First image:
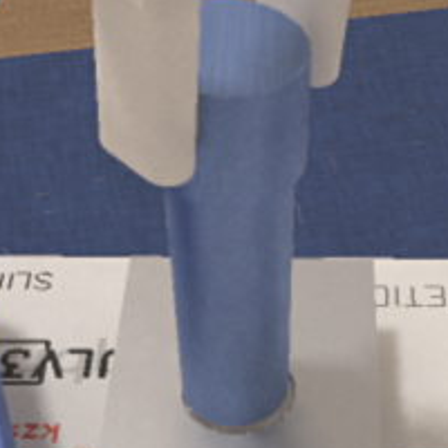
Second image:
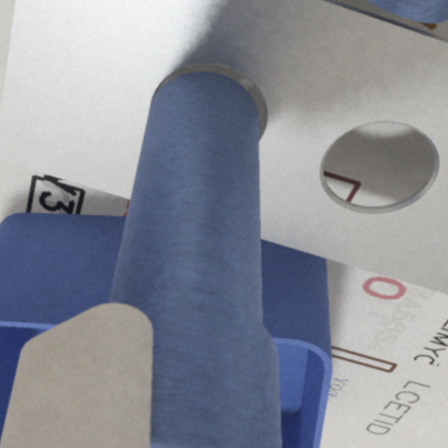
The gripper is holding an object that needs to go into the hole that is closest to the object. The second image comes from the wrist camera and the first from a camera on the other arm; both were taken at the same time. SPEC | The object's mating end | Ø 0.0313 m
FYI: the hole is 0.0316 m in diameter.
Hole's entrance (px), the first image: x=239, y=391
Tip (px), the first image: x=235, y=384
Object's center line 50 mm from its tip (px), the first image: x=231, y=261
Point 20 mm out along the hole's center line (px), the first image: x=235, y=344
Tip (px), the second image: x=203, y=121
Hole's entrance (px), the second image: x=208, y=116
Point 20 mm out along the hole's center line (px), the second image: x=201, y=157
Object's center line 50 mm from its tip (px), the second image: x=191, y=238
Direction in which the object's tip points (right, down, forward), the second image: [0.09, -0.66, 0.75]
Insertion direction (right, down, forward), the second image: [0.12, -0.67, 0.73]
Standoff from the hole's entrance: 0.18 cm
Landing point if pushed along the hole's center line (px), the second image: x=203, y=118
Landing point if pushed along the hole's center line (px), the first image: x=235, y=388
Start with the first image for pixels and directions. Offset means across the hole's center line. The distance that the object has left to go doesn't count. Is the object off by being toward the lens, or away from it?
Away from the lens, 1.1 mm.
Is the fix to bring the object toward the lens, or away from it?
Toward the lens, 1.1 mm.
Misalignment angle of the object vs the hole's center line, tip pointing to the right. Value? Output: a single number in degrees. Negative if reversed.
-2
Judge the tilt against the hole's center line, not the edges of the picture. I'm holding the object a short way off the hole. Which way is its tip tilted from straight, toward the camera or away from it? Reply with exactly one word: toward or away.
away
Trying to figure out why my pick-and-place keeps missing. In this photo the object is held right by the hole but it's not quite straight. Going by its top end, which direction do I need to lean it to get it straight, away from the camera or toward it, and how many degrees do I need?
Away from the camera, 2°
